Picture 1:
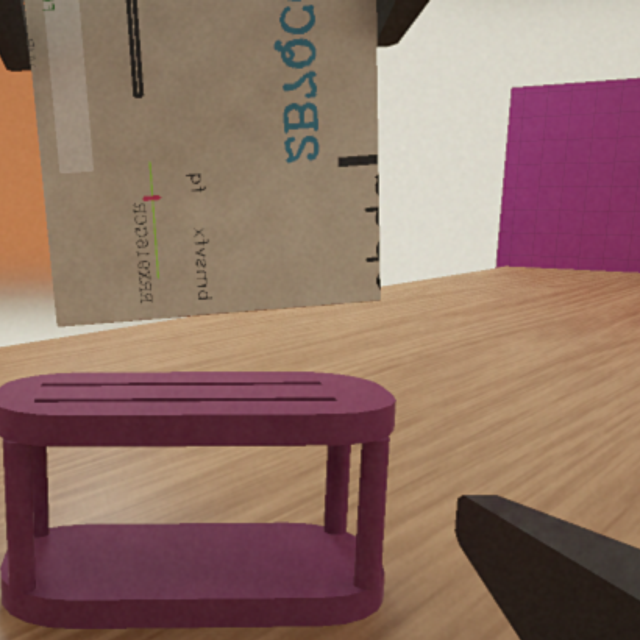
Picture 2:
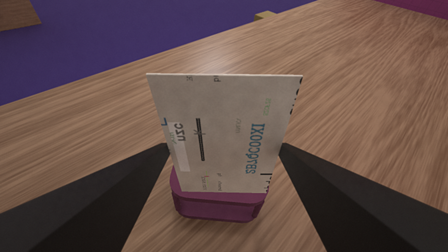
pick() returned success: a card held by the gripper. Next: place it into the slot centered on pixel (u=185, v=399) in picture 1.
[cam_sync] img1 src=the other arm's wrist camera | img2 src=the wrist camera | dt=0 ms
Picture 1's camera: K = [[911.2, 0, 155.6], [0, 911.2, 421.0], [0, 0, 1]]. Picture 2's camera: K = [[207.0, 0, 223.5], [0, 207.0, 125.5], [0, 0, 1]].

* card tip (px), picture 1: x=219, y=313
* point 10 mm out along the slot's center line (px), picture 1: x=185, y=346
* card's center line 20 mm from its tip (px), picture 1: x=212, y=189
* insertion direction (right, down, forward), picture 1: [0.00, 0.97, 0.24]
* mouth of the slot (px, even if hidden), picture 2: x=216, y=185
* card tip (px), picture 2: x=223, y=191
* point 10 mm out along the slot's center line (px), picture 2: x=217, y=178
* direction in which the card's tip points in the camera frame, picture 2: [0.00, 0.70, 0.72]
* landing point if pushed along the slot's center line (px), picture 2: x=222, y=203
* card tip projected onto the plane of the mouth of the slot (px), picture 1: x=218, y=416

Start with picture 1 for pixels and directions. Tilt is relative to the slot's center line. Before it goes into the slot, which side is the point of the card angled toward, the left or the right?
It's angled toward the right.

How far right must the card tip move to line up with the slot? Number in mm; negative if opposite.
-5.8

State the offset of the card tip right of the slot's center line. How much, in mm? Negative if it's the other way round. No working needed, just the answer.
5.8

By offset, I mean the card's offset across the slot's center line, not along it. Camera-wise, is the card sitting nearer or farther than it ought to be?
nearer

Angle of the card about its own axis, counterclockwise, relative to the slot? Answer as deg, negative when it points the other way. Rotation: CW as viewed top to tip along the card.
2.3

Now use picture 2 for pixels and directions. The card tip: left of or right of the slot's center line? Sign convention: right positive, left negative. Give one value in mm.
5.4

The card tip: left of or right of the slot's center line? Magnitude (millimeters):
5.4 mm right

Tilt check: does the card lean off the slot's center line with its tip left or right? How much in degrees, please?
4.2° right

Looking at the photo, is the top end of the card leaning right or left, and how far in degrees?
Left, 4.2°
